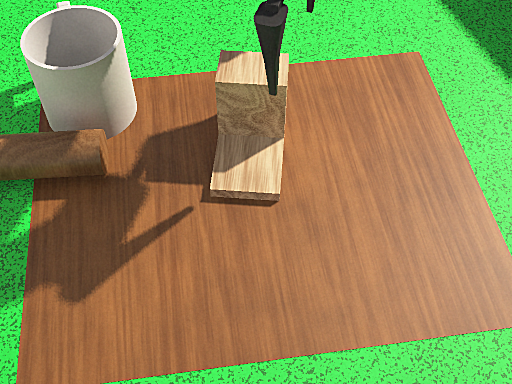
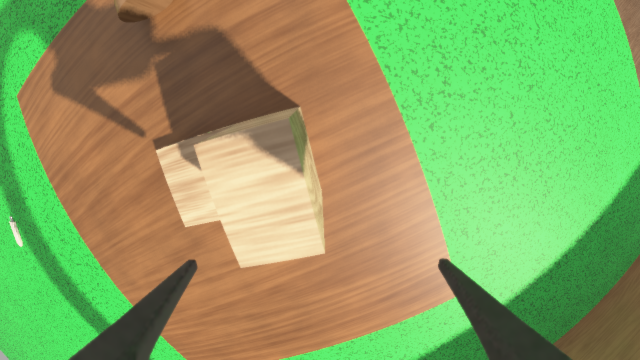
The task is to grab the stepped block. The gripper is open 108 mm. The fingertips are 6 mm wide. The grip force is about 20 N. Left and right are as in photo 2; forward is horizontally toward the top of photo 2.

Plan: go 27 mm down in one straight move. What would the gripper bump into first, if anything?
Nothing
